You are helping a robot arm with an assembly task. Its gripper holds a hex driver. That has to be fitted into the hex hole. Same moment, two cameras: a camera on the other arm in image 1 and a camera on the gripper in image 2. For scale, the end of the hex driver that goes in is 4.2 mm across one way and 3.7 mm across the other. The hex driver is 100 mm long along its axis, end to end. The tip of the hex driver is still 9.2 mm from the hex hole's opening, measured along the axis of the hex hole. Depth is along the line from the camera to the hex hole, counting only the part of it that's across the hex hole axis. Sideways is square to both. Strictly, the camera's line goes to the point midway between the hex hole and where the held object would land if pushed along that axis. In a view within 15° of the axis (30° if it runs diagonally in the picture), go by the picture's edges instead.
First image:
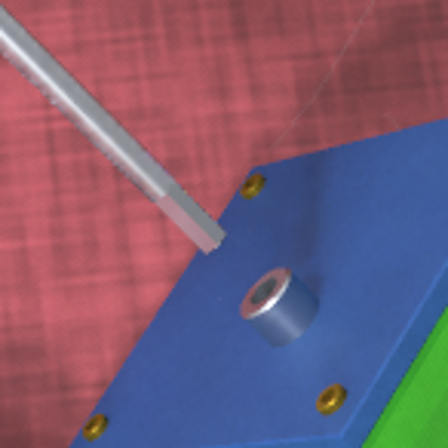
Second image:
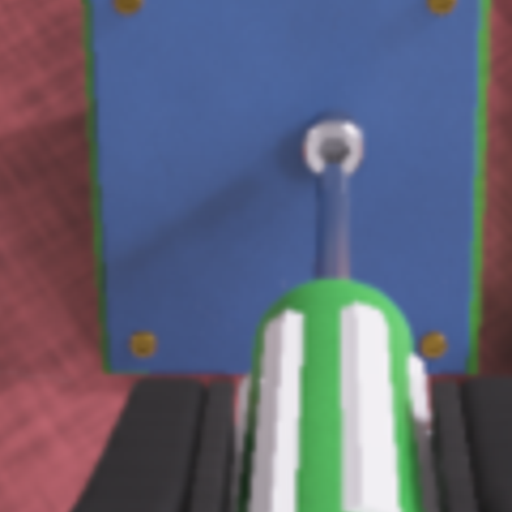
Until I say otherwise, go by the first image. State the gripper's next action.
It's lined up and straight, so guide it straight in.
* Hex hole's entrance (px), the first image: (263, 291)
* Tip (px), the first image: (215, 242)
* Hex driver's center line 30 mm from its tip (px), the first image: (51, 78)
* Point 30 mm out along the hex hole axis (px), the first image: (103, 130)
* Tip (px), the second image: (332, 175)
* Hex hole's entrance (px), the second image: (333, 151)
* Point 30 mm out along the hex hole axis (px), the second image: (333, 234)
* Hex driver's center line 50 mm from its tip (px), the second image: (332, 344)
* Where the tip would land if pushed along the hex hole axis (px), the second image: (332, 152)
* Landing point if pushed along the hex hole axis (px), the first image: (263, 290)
